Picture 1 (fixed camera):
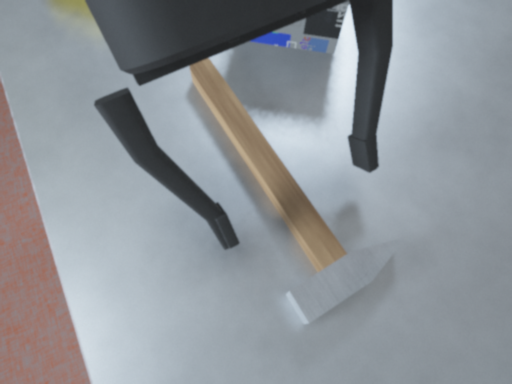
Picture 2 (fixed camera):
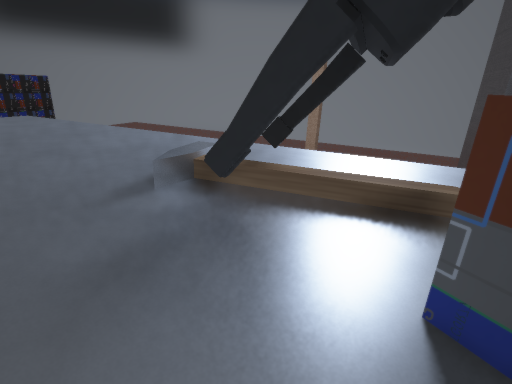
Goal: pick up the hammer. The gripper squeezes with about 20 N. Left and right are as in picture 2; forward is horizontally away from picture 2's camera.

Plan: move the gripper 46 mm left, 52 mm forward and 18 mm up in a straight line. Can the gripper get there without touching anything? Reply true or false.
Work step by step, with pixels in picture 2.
Path of the gripper's tip: (248, 151) to (200, 117)
Height above the table: 26 mm to 44 mm
Nothing is in the way.
Answer: true
